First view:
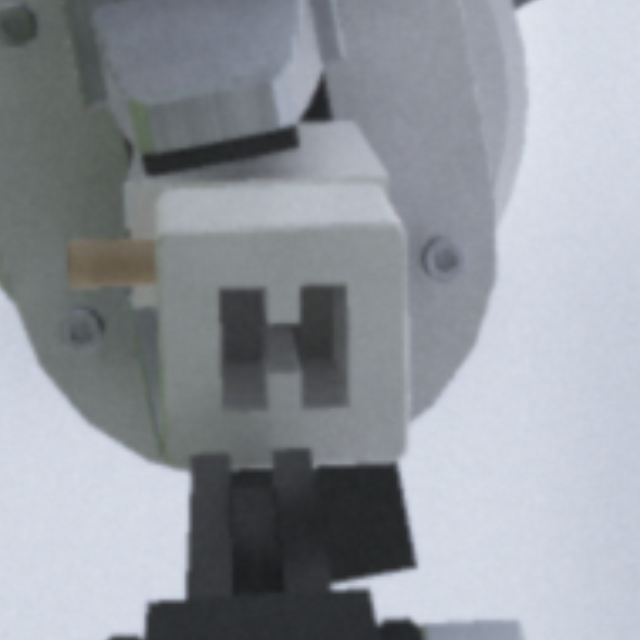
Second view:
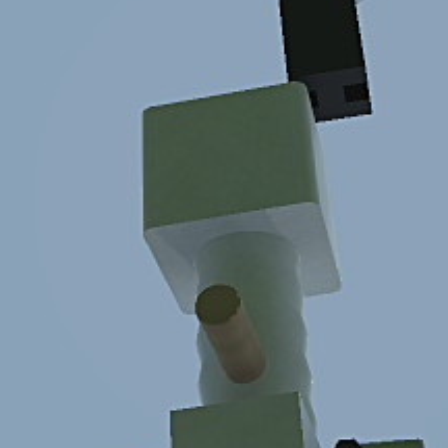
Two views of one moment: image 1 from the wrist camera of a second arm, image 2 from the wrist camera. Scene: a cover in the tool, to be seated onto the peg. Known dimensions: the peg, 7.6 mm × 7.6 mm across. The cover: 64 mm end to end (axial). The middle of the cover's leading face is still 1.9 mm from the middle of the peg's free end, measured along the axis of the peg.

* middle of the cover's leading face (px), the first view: [284, 348]
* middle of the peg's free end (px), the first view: [253, 507]
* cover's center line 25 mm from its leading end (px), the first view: [266, 264]
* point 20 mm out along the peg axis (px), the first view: [248, 416]
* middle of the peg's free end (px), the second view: [330, 96]
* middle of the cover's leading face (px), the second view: [238, 142]
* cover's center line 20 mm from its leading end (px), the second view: [250, 316]
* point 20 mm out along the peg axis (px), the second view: [354, 270]
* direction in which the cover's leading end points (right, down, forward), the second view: [-0.08, -0.82, 0.57]
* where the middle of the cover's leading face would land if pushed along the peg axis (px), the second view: [237, 127]
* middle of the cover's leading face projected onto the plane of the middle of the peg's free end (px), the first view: [285, 356]
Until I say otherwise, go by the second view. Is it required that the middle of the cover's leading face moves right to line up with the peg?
yes
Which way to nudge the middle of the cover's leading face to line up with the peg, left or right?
right
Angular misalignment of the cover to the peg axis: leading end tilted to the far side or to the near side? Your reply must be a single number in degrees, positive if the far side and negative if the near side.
+1
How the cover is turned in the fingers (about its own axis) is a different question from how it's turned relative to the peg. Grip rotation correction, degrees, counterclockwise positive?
-10°
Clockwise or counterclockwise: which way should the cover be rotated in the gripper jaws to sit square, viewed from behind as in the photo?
Clockwise
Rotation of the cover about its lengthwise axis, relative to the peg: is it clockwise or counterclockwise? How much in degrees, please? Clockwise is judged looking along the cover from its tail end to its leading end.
counterclockwise, 1°
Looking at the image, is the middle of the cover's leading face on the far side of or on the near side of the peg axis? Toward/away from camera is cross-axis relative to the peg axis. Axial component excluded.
far side
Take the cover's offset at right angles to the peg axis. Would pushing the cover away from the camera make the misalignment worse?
Yes
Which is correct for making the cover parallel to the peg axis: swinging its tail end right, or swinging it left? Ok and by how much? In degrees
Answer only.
0°
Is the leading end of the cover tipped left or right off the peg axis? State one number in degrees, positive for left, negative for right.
0
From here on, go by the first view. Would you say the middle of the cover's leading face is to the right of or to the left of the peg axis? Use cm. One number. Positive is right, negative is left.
+0.29
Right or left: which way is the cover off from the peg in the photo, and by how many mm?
Right, 2.9 mm
